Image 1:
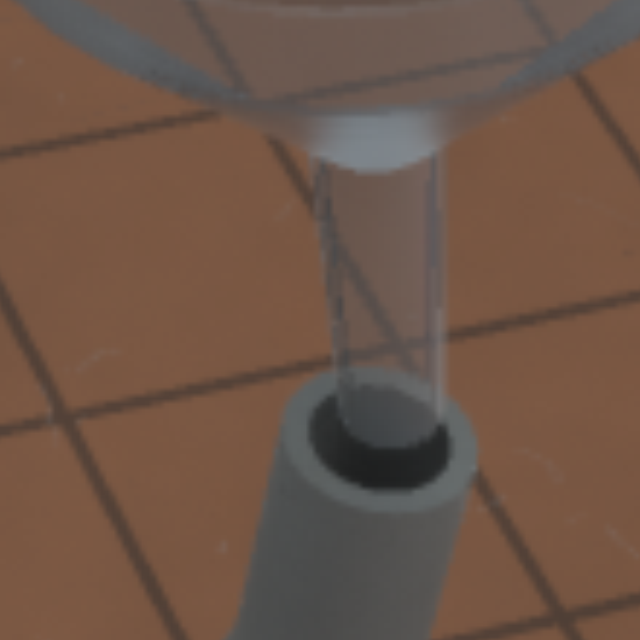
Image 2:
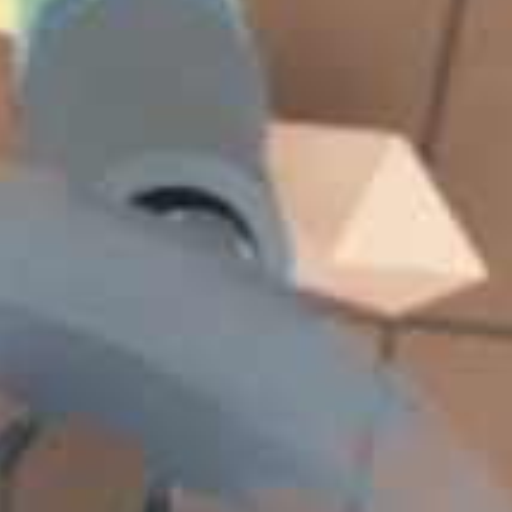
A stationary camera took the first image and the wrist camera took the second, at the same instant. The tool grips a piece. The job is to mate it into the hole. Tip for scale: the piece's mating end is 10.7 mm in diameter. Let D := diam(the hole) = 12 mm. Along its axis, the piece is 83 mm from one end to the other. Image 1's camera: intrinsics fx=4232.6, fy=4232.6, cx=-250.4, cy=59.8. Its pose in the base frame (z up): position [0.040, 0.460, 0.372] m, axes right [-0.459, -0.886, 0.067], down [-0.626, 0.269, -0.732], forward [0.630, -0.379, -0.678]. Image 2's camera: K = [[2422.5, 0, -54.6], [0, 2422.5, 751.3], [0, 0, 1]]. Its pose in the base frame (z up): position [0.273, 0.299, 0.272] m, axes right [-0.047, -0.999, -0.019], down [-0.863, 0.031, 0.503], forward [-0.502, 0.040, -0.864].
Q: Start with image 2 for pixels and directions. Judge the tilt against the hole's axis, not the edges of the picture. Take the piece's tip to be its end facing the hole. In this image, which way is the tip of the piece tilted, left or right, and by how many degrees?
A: Right, 13 degrees
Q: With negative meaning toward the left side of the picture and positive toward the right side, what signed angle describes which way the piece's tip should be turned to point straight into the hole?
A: -13°
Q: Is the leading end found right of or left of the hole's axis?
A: Right
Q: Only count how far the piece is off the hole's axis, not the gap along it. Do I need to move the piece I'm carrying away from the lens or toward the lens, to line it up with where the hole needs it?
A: I need to move it away from the lens.
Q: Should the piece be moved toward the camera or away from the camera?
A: away from the camera
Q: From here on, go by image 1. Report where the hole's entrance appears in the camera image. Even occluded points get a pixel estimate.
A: (379, 438)
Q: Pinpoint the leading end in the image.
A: (391, 406)
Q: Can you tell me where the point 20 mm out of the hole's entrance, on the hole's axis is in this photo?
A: (421, 270)
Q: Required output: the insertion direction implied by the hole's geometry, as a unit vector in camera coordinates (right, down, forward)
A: [-0.07, 0.73, 0.68]
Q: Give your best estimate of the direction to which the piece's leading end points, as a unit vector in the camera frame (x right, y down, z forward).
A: [0.15, 0.65, 0.75]
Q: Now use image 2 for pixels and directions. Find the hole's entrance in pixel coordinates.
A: (171, 272)
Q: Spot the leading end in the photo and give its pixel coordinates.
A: (192, 272)
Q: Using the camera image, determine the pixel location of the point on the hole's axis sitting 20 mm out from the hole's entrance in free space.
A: (191, 382)
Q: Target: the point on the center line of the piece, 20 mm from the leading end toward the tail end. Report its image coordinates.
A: (135, 382)
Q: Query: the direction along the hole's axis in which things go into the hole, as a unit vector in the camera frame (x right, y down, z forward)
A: [0.02, -0.50, 0.86]
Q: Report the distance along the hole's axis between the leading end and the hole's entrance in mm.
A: 2.6 mm
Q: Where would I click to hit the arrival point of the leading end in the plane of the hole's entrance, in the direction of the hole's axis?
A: (189, 259)
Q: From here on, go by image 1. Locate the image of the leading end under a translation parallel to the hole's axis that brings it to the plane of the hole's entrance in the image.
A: (386, 427)
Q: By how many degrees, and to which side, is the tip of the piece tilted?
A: 10° to the right
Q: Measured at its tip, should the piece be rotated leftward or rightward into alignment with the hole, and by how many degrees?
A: Leftward, 10°
